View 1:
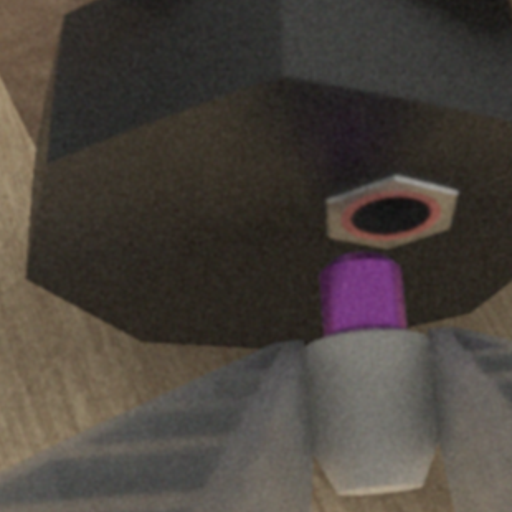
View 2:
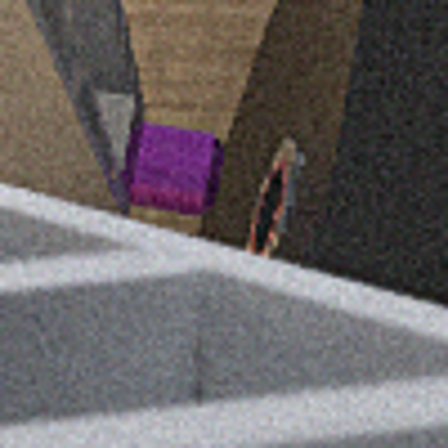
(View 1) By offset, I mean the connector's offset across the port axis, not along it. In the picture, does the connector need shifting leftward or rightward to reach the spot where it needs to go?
It needs shifting rightward.
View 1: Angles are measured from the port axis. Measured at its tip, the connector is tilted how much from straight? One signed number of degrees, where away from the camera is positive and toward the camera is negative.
-7.2°
